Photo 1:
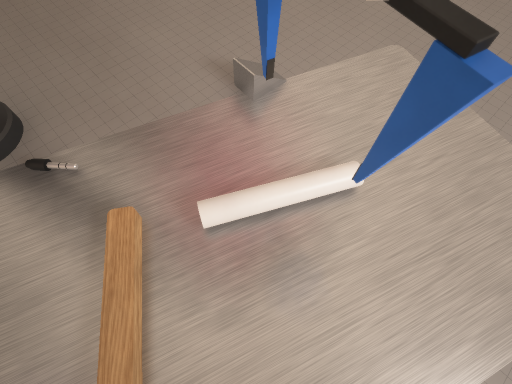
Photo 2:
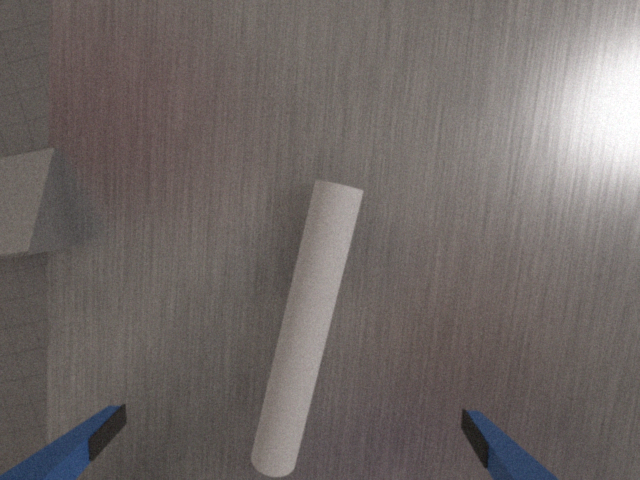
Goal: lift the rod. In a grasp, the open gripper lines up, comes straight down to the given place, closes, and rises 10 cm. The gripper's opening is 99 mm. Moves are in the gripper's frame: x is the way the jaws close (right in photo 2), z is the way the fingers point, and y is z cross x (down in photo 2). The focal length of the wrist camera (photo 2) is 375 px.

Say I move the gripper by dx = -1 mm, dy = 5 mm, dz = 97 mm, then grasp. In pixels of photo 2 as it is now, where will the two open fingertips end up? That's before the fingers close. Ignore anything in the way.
(218, 322) and (397, 324)

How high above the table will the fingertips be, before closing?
13 mm

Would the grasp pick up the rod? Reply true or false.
true
